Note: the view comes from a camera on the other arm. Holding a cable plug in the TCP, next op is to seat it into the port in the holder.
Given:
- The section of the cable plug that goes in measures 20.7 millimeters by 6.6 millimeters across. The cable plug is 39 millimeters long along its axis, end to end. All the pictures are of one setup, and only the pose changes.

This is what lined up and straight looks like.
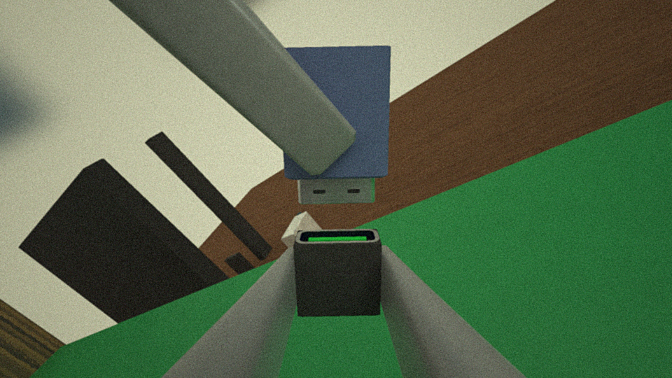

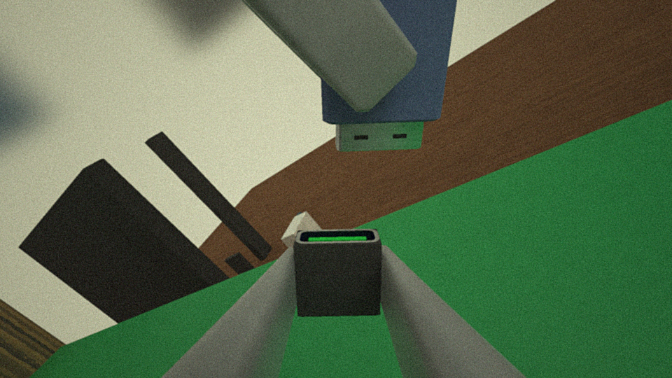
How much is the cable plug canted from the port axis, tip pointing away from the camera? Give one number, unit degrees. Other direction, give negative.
13.0

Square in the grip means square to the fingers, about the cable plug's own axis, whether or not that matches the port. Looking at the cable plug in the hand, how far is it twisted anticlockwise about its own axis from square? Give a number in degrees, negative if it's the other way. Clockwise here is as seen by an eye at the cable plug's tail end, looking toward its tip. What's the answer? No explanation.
2.3

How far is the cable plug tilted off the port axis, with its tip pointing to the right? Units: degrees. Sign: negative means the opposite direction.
-0.8

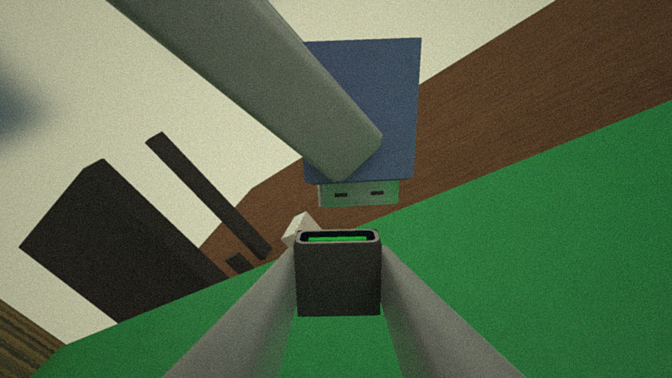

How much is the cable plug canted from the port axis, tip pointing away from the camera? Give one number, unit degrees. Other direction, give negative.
7.0

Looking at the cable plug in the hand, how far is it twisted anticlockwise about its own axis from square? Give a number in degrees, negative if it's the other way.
2.1

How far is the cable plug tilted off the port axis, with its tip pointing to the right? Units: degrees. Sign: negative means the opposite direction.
0.8

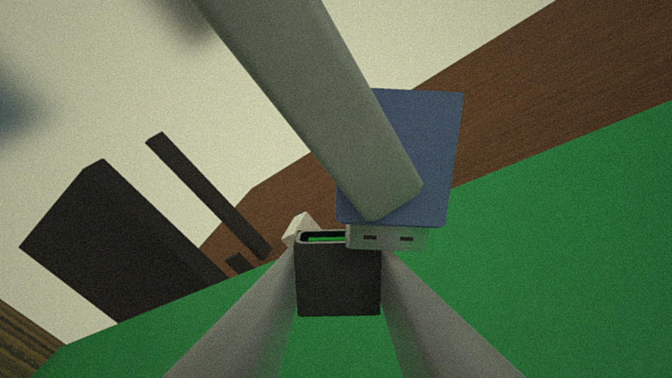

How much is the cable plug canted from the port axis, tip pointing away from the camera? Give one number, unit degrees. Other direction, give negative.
-1.5

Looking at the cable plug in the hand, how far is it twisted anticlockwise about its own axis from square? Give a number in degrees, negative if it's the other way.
0.0

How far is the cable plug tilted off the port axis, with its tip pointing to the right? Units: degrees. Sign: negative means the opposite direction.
-3.8

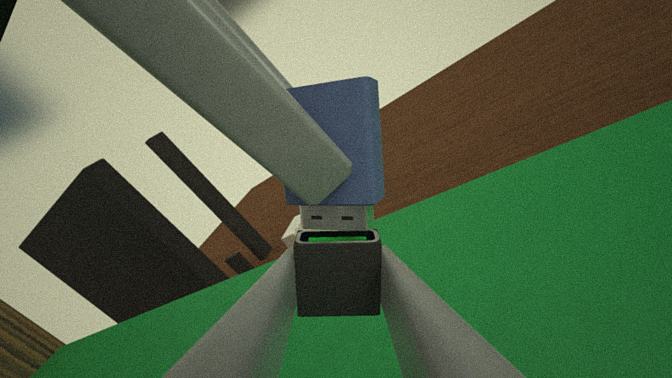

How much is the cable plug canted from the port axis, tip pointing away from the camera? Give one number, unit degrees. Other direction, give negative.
-6.3

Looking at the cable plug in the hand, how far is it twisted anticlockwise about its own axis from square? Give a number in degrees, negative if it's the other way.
-21.8

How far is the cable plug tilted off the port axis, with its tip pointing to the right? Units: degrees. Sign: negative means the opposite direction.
3.7

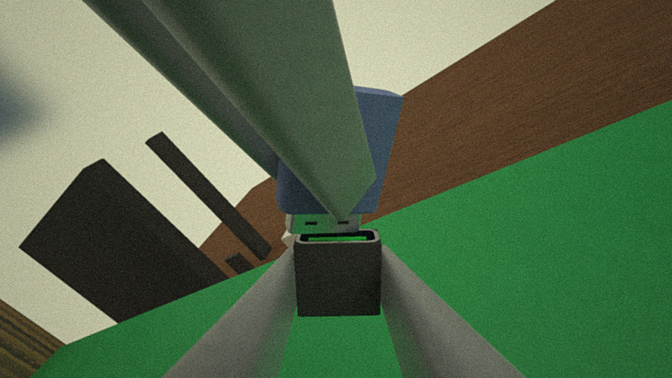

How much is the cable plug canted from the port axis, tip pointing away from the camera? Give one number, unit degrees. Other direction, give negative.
9.2

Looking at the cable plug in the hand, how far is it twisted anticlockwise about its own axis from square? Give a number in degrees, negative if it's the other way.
-29.4

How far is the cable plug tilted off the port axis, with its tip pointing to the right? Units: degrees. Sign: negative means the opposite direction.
-10.0
